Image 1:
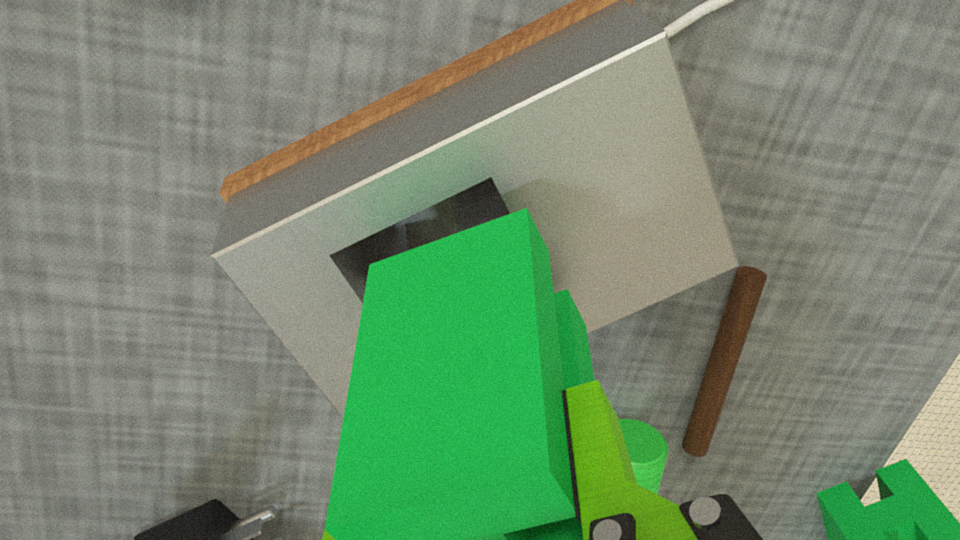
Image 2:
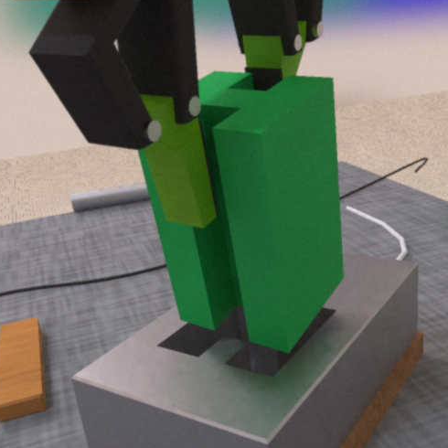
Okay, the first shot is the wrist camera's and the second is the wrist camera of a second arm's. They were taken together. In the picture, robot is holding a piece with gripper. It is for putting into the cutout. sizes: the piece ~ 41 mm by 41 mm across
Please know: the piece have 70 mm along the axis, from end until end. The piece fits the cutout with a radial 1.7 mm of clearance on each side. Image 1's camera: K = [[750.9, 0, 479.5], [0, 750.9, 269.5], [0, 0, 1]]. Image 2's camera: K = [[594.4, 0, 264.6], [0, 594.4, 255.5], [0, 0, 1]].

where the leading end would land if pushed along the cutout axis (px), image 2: [266, 319]
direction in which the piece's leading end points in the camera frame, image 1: [0.00, -0.65, 0.76]
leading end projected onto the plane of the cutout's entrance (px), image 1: [477, 278]
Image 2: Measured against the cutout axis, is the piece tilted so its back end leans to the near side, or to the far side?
near side
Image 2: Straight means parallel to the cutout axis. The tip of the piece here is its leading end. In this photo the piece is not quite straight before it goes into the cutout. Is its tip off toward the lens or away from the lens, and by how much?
Away from the lens, 11.0°
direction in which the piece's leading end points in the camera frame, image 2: [0.12, 0.83, 0.55]
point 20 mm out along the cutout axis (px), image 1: [457, 329]
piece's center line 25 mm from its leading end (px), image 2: [254, 236]
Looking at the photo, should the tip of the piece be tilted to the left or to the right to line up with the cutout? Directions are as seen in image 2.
To the left.
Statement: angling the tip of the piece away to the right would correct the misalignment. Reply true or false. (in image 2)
false
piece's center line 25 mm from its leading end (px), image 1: [482, 370]
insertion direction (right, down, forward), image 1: [-0.14, -0.53, 0.84]
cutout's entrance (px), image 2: [249, 327]
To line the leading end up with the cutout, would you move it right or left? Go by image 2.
left
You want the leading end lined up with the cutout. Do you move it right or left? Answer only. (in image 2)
left
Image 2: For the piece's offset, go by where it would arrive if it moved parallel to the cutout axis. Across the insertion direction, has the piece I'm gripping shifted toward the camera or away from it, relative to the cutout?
It has shifted away from the camera.
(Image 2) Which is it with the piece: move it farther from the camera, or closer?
Move it closer to the camera, 4 mm.
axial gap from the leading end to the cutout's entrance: 8 mm
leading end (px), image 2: [263, 298]
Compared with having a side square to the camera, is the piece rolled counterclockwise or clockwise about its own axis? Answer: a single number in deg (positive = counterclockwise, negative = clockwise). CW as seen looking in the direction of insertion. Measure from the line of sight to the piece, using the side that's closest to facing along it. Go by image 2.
-35.2
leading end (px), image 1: [481, 295]
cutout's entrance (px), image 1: [448, 283]
